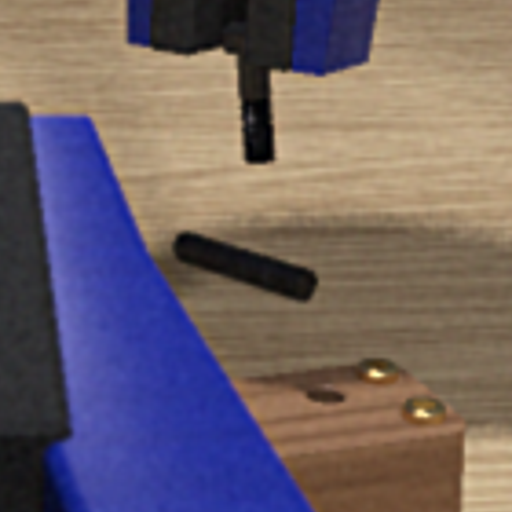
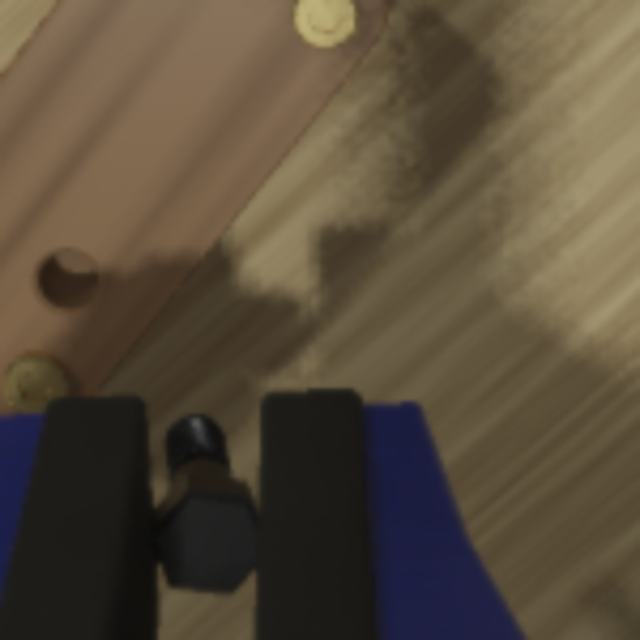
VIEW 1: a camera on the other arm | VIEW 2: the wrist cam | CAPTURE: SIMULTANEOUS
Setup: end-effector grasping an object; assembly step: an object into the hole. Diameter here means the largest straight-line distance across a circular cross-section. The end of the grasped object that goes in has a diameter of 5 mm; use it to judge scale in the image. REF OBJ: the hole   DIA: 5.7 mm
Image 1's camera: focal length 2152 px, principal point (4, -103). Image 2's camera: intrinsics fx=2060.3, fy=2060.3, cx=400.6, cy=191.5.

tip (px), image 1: (259, 160)
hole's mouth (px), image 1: (326, 393)
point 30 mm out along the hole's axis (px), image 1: (332, 194)
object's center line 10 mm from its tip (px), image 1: (255, 93)
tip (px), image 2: (195, 440)
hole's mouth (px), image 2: (67, 282)
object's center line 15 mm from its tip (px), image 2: (206, 516)
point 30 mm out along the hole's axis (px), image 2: (28, 398)
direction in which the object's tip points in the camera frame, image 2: [-0.15, -0.26, 0.95]
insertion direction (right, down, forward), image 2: [-0.05, -0.27, 0.96]
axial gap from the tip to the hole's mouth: 31.7 mm
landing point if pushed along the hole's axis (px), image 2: (211, 313)
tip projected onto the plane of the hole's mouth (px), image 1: (254, 364)
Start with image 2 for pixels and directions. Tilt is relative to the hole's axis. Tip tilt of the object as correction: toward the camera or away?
As correction, the tip should be tilted 2° toward the camera.
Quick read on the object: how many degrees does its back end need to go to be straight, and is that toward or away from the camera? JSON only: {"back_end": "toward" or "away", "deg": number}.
{"back_end": "away", "deg": 2}
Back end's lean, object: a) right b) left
a
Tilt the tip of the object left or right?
Right
